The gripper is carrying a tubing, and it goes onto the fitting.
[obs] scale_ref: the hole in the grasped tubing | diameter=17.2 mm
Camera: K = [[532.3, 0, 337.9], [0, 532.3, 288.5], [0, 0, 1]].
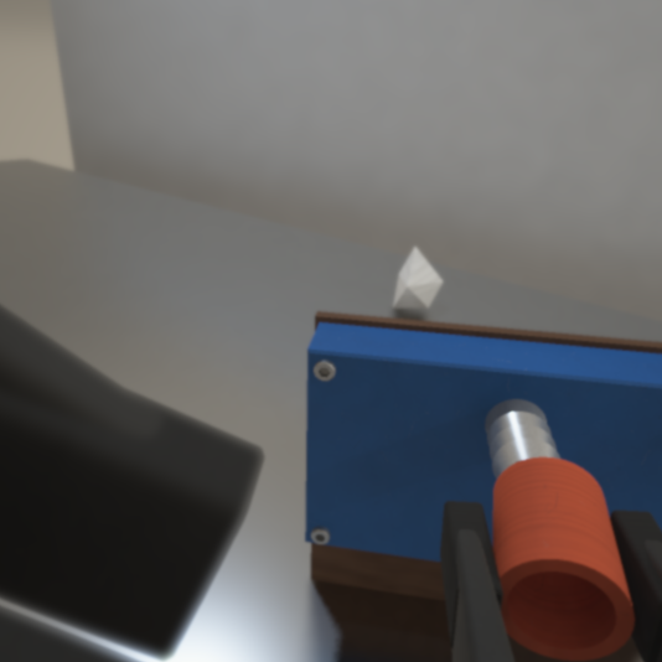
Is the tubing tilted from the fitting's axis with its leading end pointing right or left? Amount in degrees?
7° right

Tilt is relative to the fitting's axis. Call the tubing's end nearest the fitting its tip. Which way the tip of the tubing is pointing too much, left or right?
It points too much to the right.

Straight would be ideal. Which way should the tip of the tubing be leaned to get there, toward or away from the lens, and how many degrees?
Toward the lens, 3°

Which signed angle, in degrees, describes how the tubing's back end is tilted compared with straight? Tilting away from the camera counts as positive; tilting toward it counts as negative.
-3°

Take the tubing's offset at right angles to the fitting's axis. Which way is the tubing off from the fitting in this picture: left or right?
right

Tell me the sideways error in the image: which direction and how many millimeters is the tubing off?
Right, 2.4 mm

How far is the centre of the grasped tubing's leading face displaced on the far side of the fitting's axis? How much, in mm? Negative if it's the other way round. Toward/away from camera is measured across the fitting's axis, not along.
-5.4

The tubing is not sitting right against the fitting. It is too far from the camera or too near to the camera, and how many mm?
Too near to the camera, by 5.4 mm.

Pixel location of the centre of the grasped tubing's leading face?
x=547, y=500

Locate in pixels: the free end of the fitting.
x=530, y=481

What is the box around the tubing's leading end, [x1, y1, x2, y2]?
[493, 456, 604, 541]

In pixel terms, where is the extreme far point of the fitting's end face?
x=536, y=502

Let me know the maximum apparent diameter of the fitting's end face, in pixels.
56

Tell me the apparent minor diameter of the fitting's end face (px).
44

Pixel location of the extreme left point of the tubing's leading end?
x=494, y=504

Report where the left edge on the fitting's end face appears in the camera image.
x=503, y=485

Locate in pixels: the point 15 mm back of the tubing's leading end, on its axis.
x=553, y=554

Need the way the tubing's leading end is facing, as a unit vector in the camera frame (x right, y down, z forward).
[0.27, -0.33, 0.90]

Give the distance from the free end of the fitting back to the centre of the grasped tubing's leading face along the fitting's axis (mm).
12.9

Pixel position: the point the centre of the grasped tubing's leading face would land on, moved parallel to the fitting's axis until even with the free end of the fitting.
x=535, y=461

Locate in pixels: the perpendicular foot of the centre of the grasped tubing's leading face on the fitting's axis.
x=541, y=521

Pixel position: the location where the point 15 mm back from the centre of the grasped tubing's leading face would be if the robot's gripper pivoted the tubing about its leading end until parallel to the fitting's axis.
x=564, y=556
